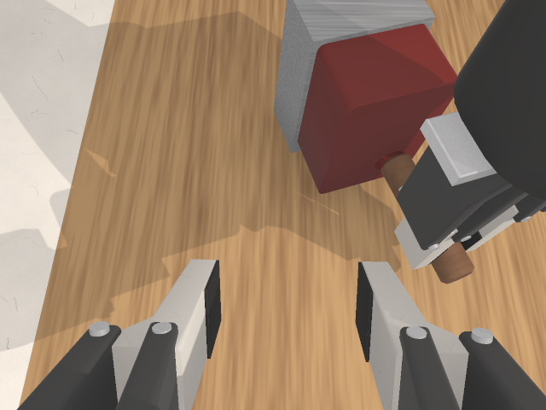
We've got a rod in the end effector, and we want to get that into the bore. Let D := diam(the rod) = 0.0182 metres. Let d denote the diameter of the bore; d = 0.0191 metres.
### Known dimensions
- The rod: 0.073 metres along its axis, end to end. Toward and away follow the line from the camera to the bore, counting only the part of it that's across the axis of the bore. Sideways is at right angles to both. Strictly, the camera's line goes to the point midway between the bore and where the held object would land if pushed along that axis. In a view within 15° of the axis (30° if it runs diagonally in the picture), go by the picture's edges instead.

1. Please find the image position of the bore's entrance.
(389, 160)

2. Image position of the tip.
(394, 161)

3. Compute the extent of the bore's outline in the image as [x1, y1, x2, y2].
[374, 151, 404, 169]

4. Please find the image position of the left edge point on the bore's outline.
(374, 168)

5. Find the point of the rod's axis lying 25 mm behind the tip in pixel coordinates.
(414, 198)

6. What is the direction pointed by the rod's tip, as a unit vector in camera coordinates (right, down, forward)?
[-0.36, -0.85, 0.38]

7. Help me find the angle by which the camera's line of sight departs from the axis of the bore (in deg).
68

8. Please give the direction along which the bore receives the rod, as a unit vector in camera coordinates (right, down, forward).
[-0.32, -0.86, 0.39]

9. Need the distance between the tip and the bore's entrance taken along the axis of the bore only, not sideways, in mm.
3.0

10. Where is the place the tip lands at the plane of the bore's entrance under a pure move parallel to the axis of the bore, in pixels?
(391, 156)

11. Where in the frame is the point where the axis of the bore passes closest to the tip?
(391, 164)

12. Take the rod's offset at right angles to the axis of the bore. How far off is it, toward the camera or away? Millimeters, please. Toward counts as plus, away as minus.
+3.5 mm

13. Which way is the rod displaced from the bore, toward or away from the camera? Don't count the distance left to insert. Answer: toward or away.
toward
